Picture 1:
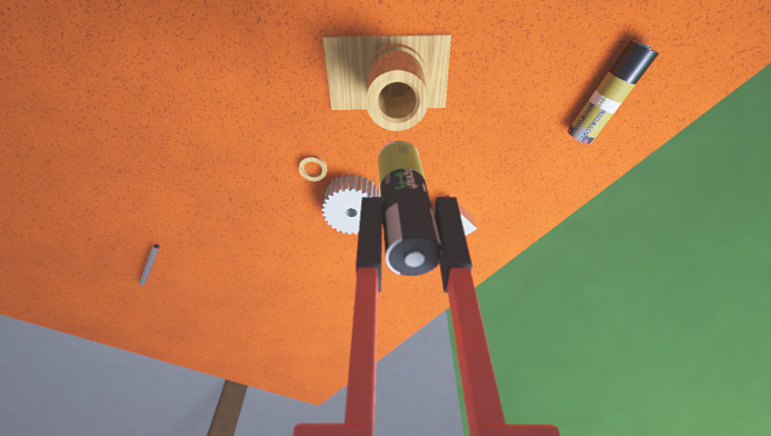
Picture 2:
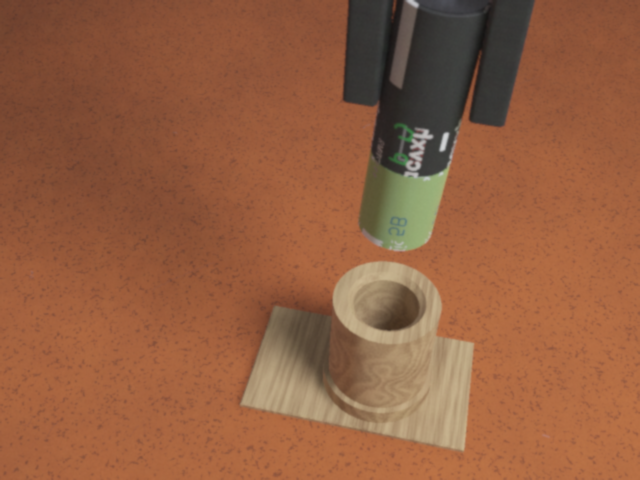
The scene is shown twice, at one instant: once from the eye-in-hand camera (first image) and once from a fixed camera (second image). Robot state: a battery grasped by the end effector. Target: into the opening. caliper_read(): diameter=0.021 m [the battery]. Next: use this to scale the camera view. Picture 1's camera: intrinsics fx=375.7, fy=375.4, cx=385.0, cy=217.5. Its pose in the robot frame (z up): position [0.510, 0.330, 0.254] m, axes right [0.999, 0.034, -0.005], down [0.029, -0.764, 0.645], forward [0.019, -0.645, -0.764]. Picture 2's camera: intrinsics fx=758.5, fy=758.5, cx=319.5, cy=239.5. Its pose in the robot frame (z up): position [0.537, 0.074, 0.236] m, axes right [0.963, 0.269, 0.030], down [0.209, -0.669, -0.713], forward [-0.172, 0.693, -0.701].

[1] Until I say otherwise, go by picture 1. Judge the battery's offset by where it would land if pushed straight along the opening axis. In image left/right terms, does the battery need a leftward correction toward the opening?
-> No
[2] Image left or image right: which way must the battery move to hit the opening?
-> Image right
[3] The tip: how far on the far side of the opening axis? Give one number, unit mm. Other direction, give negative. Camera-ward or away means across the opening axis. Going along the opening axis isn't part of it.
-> 10.8
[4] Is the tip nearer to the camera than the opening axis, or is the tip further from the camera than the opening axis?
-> Further
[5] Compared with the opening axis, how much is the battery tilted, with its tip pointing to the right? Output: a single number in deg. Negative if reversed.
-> -4
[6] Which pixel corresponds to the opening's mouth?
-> x=397, y=102
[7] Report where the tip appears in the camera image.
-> x=398, y=158
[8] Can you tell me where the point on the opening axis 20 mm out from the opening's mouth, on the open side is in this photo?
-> x=397, y=117
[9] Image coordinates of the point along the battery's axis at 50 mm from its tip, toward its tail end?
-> x=408, y=221
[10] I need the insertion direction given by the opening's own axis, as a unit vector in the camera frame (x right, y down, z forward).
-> [0.00, -0.64, 0.76]
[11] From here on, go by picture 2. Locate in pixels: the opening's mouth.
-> x=387, y=300
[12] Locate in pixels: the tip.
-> x=394, y=225
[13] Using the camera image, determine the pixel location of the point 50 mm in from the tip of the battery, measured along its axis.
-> x=428, y=71
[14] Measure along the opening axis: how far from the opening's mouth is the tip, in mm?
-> 44.4 mm
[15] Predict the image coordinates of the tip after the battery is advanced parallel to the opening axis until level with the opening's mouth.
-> x=381, y=325
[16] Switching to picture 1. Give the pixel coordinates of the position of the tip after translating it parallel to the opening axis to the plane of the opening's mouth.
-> x=396, y=119
